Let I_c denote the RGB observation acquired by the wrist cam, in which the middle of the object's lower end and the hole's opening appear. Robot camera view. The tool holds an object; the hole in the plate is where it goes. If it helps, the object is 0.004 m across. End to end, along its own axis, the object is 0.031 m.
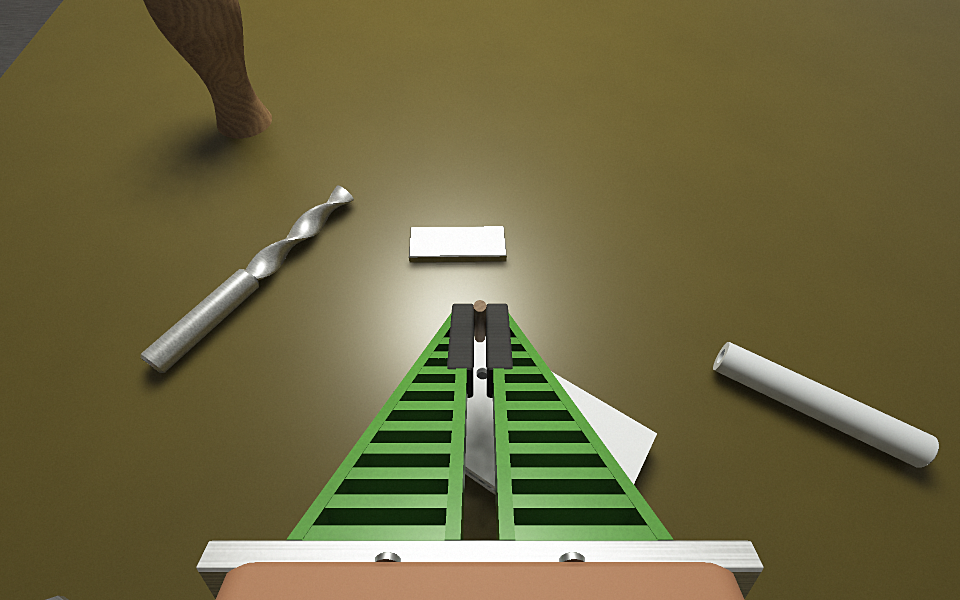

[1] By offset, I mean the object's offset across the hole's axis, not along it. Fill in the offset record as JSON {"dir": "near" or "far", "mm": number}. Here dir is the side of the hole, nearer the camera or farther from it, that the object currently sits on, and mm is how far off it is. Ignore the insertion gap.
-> {"dir": "far", "mm": 5.8}
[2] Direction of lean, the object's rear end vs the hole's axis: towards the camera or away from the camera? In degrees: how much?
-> towards, 10.5 deg
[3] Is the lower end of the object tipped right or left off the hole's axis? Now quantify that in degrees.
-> right, 1.1 deg
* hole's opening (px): (482, 373)
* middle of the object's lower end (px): (480, 337)
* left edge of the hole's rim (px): (476, 373)
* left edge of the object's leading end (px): (474, 337)
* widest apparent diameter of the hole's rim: 12 px
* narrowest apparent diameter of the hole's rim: 11 px
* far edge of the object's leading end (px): (480, 332)
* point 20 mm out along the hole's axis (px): (484, 350)
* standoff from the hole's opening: 19.1 mm
